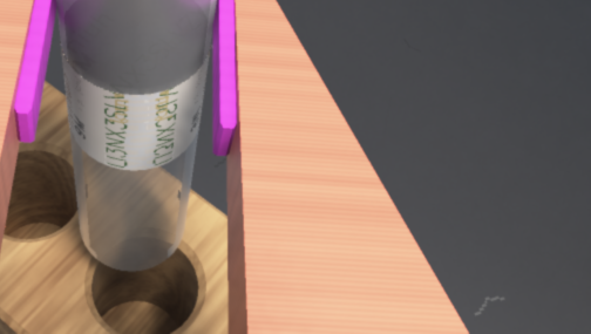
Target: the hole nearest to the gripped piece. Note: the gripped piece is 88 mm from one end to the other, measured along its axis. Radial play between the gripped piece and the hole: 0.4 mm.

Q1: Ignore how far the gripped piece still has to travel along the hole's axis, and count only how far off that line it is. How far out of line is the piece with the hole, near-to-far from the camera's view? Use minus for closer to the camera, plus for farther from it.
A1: +9.8 mm
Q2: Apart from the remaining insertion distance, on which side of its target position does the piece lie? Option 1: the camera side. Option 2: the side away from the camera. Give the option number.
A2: 2
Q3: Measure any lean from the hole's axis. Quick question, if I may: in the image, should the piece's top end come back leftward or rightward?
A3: It should come back 2° rightward.
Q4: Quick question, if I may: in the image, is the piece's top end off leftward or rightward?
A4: It is off 2° leftward.
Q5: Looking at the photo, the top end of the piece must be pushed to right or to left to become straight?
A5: right
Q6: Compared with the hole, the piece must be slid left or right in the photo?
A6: Right
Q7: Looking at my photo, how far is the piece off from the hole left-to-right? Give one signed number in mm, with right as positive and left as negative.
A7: -4.5 mm
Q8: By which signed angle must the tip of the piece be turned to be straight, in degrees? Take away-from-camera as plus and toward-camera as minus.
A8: -2°
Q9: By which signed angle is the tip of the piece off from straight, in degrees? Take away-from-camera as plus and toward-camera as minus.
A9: +2°
